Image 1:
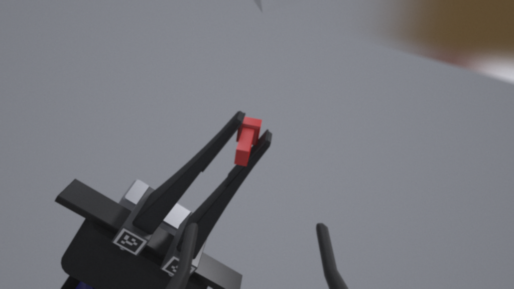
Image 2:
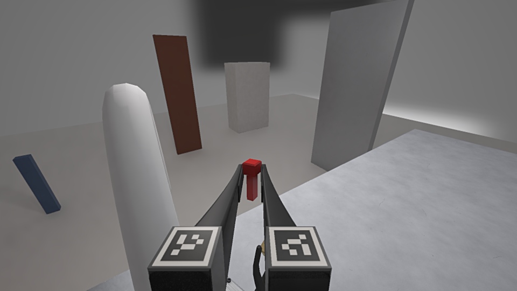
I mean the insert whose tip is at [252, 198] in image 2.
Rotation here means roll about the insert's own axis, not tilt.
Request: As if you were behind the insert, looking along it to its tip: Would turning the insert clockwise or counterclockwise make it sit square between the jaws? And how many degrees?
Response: counterclockwise, 28 degrees
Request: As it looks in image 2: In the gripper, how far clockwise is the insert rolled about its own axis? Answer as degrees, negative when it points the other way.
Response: 28
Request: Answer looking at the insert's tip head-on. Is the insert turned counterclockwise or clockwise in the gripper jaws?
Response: counterclockwise
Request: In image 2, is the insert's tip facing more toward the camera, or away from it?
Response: away
